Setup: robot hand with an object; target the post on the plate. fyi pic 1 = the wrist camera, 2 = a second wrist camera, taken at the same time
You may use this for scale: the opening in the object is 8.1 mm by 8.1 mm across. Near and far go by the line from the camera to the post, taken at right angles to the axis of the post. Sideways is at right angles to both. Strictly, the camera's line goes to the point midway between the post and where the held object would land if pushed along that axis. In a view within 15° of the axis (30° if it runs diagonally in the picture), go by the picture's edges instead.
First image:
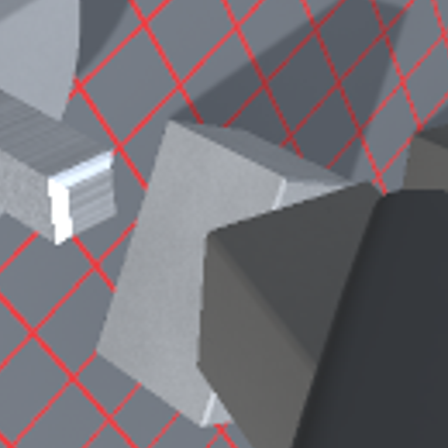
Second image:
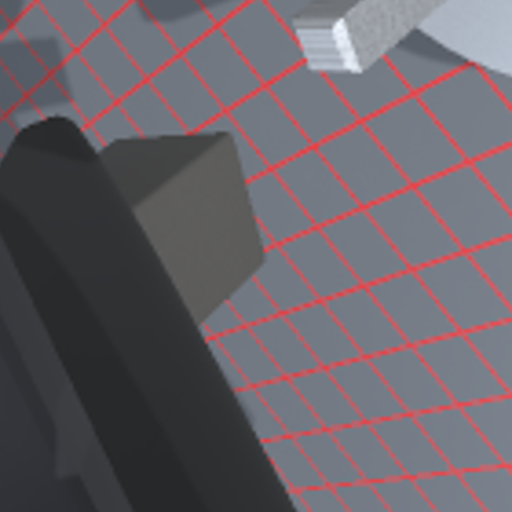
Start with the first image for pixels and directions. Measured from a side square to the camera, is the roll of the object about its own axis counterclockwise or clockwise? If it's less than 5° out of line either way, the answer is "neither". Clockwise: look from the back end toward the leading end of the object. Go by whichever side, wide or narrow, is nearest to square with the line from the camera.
Clockwise

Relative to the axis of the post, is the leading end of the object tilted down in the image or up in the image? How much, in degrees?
Up, 16.8°

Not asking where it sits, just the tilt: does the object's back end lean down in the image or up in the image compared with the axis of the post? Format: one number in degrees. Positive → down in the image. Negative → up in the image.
+16.8

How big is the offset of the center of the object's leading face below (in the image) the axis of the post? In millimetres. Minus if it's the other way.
-2.8

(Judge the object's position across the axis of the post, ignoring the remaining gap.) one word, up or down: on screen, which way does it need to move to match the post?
down

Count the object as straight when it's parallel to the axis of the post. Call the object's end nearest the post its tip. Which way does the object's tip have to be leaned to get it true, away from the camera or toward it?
Toward

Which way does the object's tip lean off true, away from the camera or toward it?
Away

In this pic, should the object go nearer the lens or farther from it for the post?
Farther

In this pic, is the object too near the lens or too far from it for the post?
Too near
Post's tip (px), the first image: (91, 201)
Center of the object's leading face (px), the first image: (282, 273)
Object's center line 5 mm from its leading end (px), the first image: (315, 313)
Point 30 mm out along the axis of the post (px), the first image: (322, 338)
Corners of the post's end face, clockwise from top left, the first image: (66, 188), (110, 167), (115, 213), (71, 235)
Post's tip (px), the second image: (320, 49)
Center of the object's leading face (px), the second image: (189, 199)
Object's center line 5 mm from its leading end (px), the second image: (165, 218)
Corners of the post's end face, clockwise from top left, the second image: (295, 29), (331, 29), (345, 69), (309, 68)
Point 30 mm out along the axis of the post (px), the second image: (148, 190)
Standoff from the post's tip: 25.5 mm
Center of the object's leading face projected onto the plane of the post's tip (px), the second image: (330, 79)
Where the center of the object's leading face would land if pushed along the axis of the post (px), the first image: (88, 164)
